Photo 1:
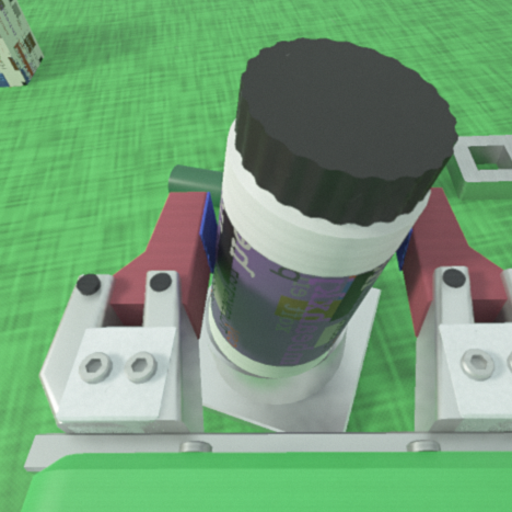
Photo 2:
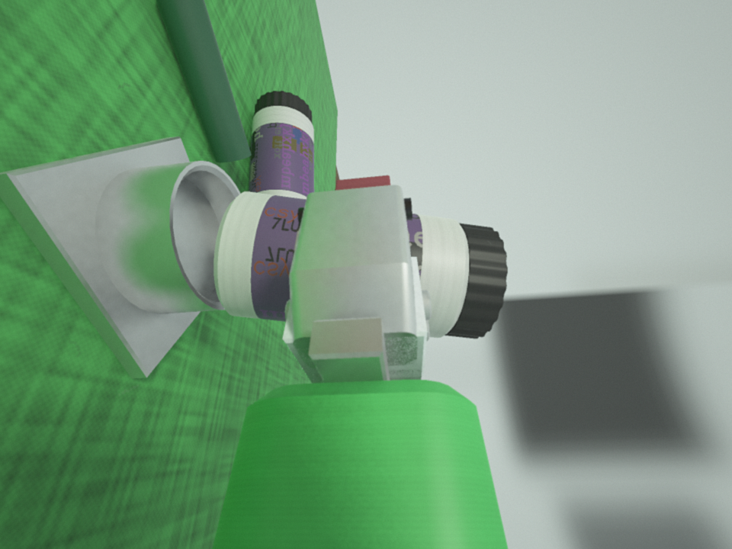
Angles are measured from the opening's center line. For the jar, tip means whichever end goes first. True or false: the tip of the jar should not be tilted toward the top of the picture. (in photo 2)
True
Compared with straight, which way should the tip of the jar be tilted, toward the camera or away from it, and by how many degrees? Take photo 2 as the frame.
Away from the camera, 7°
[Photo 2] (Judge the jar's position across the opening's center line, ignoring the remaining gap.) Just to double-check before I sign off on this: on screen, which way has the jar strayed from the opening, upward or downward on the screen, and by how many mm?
Downward, 6.5 mm
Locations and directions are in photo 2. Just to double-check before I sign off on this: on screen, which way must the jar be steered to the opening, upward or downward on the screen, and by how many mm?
Upward, 6.5 mm
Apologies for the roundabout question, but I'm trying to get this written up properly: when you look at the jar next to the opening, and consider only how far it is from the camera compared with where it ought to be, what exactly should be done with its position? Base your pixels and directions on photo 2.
Move it farther from the camera
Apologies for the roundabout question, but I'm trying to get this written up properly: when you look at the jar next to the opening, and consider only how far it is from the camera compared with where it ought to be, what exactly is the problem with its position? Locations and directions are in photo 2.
It's too close to the camera
